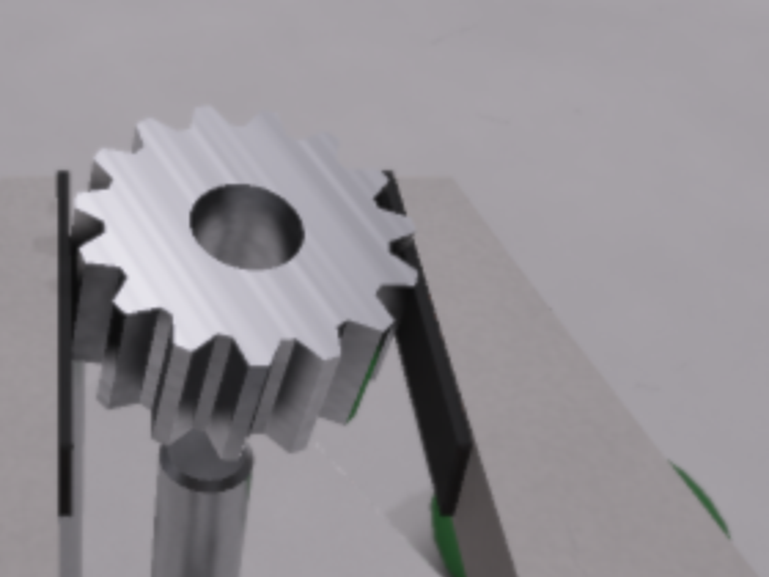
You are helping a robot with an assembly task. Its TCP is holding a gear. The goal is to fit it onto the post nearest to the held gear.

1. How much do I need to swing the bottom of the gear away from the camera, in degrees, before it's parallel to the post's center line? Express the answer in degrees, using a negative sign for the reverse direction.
-8
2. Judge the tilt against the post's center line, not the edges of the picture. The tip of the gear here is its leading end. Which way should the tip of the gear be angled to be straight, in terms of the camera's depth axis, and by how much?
Toward the camera, 8°
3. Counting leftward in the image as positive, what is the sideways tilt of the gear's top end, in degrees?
-6°
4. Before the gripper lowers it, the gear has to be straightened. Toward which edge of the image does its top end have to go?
Left
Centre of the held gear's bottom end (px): x=220, y=323
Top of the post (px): x=206, y=450
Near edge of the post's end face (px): x=203, y=479
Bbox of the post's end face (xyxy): [167, 422, 245, 479]
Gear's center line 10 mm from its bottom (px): x=239, y=252
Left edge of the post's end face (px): x=167, y=446
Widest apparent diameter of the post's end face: 78 px
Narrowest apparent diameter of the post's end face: 58 px
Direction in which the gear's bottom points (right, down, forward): [-0.08, 0.67, 0.74]
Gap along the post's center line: 17 mm
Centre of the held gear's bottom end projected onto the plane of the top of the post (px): x=208, y=451
